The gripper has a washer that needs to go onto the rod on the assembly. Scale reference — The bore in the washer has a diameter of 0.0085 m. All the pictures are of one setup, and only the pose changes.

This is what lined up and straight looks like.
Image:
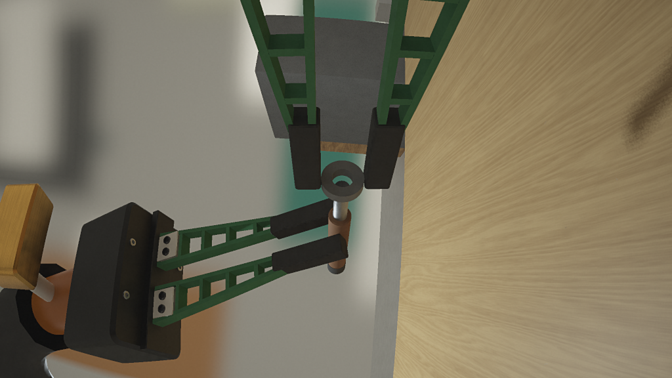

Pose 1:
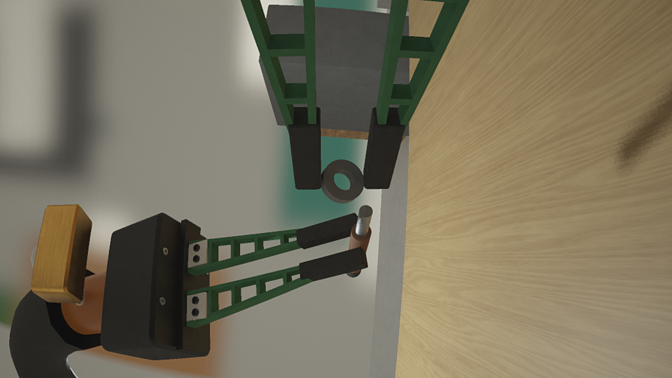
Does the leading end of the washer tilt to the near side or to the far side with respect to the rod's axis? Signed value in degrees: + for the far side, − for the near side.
7.8

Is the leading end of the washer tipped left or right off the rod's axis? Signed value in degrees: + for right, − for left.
-18.9

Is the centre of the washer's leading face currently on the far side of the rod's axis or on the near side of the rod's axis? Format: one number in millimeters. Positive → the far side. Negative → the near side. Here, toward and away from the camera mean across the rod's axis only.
-3

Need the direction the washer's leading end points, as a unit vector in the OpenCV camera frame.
[-0.33, 0.31, 0.89]

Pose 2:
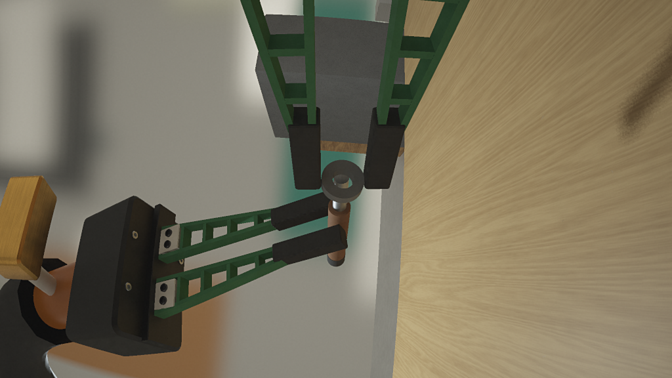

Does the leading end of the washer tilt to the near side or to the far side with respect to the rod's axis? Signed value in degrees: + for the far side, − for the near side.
6.0

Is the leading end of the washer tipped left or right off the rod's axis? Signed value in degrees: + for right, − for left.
-5.2

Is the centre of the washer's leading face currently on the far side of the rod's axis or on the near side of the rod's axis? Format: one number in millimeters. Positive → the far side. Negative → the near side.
-5

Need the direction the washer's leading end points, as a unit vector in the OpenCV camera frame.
[-0.11, 0.43, 0.89]

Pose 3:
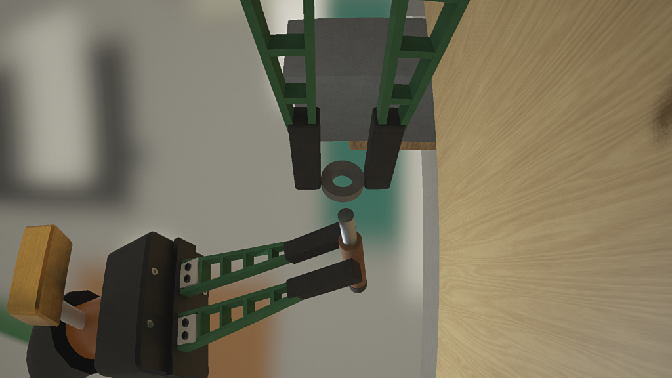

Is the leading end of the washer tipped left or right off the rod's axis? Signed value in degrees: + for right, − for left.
-7.4

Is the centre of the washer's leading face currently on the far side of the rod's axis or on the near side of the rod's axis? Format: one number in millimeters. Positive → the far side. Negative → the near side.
12

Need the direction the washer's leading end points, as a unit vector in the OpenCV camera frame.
[-0.02, 0.53, 0.85]

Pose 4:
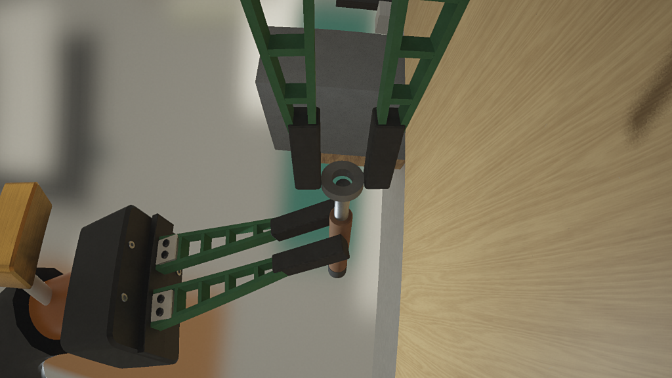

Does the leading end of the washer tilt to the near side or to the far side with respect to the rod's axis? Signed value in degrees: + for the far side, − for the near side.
0.0

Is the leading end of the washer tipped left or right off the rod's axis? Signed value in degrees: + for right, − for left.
0.1

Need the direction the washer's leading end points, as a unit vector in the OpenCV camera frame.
[-0.02, 0.56, 0.83]

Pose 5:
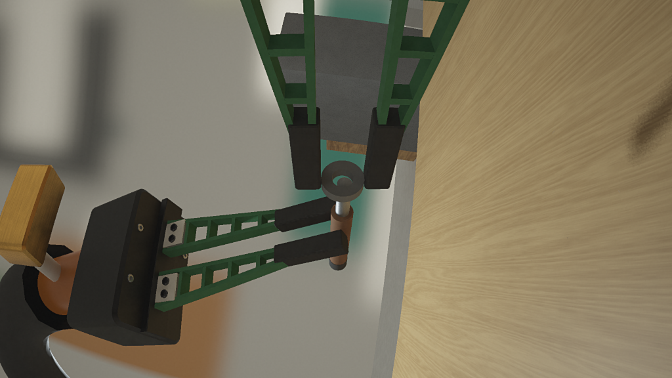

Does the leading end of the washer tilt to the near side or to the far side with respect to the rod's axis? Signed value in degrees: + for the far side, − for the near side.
0.0

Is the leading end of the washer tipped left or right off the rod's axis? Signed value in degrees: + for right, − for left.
-0.2

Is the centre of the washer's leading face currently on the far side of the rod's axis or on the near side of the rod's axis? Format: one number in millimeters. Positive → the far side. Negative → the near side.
-3

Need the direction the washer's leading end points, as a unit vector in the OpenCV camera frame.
[-0.03, 0.53, 0.85]

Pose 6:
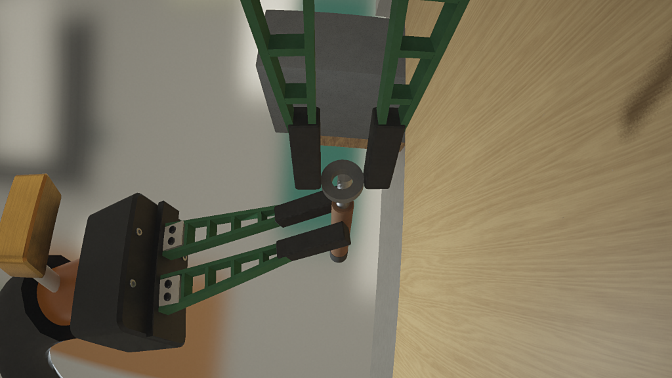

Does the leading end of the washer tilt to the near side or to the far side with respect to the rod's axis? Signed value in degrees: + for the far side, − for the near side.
9.5

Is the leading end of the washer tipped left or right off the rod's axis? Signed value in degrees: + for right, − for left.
3.1

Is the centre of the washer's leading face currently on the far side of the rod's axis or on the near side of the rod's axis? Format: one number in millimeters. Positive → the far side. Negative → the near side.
-7

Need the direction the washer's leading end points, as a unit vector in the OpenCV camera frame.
[0.04, 0.38, 0.92]

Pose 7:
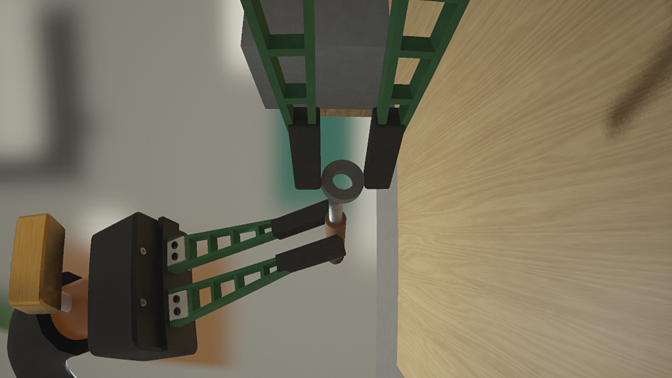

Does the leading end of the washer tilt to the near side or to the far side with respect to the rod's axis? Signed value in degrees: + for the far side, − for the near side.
4.6

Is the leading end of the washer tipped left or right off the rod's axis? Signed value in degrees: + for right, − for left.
-7.2

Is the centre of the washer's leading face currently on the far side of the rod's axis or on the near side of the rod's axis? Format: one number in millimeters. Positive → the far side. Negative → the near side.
-1

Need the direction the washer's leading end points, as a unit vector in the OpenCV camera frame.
[-0.13, 0.37, 0.92]
